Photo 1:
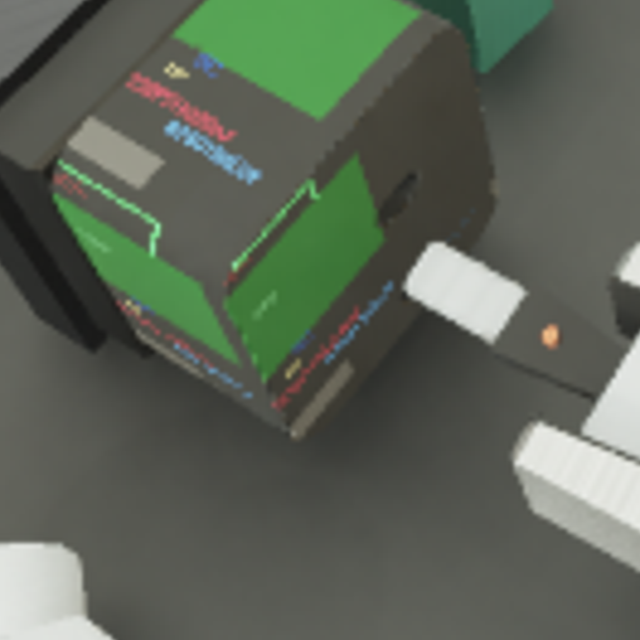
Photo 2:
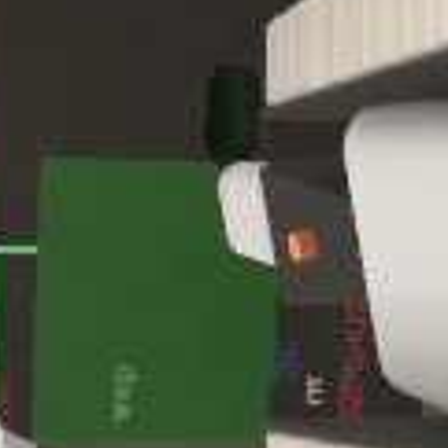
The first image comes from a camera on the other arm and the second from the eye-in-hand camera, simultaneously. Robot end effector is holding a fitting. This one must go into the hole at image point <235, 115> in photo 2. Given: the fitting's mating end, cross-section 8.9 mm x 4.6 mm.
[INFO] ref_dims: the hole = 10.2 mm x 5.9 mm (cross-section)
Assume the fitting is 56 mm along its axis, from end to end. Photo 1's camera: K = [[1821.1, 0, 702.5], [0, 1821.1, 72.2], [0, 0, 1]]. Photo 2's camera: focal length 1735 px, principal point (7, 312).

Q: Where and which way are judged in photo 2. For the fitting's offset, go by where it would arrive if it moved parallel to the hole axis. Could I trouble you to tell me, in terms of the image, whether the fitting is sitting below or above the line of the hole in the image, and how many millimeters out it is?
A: Below, 9 mm
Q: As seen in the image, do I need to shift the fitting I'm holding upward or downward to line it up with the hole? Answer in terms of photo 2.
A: upward
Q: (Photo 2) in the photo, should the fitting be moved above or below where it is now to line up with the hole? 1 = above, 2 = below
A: 1
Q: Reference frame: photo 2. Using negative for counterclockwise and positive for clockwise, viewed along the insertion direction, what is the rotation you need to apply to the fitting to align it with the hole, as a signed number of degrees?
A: +14°
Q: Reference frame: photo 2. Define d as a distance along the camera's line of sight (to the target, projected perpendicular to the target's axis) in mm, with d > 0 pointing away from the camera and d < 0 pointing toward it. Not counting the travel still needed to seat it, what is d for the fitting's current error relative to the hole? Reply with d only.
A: -3
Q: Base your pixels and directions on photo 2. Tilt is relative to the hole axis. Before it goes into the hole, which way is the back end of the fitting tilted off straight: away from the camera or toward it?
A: The back end is tilted 3° toward the camera.
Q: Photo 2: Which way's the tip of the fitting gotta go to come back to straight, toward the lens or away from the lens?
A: Toward
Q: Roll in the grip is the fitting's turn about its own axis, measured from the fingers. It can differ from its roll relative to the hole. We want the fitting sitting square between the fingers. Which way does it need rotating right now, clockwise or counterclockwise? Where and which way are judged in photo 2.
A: It needs rotating clockwise, by 13°.
